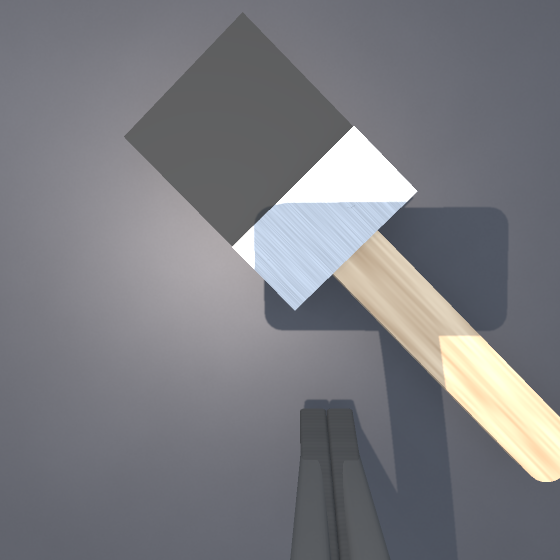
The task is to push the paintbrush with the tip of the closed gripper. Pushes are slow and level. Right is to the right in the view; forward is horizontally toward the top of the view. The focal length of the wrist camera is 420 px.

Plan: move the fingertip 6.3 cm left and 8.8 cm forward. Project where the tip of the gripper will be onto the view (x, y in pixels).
(117, 128)

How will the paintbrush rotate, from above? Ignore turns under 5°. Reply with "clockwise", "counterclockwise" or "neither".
neither

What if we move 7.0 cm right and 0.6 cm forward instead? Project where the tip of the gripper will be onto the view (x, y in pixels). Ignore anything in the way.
(557, 400)
